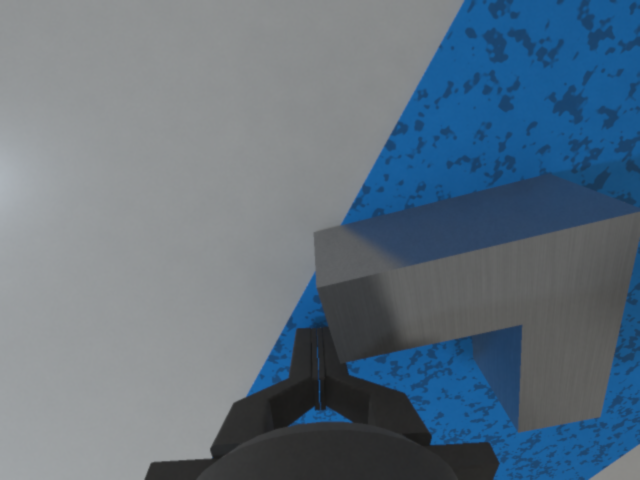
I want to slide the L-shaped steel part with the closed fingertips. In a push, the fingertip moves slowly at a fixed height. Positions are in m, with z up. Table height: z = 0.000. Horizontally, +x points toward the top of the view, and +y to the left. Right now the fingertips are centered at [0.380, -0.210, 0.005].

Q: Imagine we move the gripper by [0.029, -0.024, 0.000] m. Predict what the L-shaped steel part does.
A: It slides, and turns clockwise by about 15° (seen from above).

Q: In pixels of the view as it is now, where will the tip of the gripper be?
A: [385, 278]

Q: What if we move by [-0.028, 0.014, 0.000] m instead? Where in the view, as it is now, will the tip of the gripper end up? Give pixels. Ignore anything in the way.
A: [284, 394]
